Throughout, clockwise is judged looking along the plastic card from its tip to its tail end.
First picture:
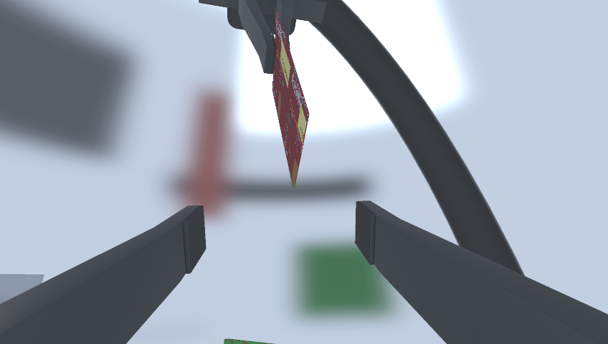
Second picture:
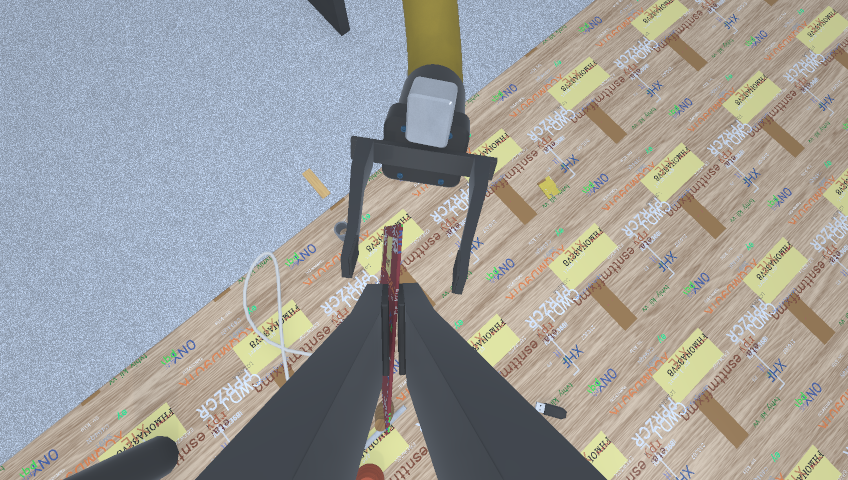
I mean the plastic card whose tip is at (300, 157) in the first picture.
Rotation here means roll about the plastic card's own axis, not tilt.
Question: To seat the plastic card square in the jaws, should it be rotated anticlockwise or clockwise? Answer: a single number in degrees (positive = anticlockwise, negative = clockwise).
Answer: -5
